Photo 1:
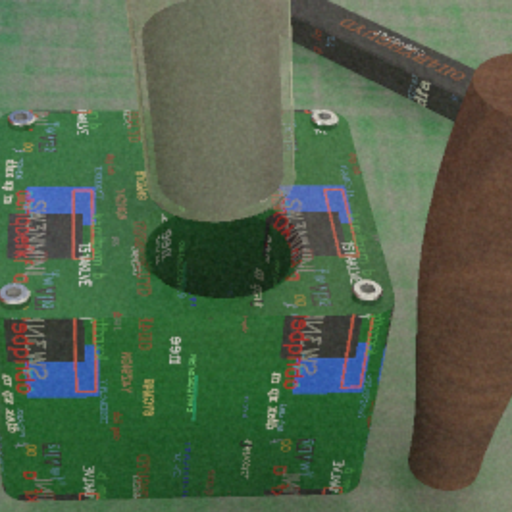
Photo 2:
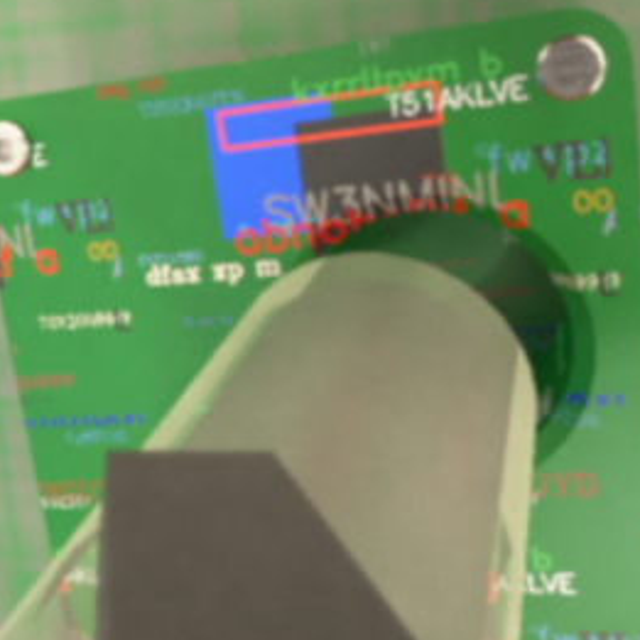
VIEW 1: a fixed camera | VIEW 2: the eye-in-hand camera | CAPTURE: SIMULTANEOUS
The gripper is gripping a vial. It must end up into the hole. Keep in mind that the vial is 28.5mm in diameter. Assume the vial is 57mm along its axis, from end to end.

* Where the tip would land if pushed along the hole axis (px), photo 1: (217, 234)
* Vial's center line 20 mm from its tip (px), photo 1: (214, 89)
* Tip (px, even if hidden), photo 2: (377, 392)
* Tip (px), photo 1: (221, 184)
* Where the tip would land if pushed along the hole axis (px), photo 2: (394, 352)
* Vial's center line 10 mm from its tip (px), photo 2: (355, 446)
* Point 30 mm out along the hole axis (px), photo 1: (228, 110)
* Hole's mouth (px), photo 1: (219, 244)

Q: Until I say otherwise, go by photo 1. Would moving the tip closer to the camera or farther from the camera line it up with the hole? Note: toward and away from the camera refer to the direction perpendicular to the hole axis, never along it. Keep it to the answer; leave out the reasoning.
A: Closer

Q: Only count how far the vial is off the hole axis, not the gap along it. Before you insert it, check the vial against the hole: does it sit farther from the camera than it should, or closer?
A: Farther
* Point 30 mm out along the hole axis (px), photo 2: (385, 476)

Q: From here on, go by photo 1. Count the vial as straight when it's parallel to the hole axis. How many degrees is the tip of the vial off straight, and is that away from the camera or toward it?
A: 2°, toward the camera

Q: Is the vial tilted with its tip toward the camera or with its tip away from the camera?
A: It's tilted 2° with its tip toward the camera.
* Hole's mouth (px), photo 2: (426, 350)

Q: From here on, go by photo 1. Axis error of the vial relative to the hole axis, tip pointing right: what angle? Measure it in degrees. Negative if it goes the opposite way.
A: 7

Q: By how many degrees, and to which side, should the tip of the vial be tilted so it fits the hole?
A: 7° to the left
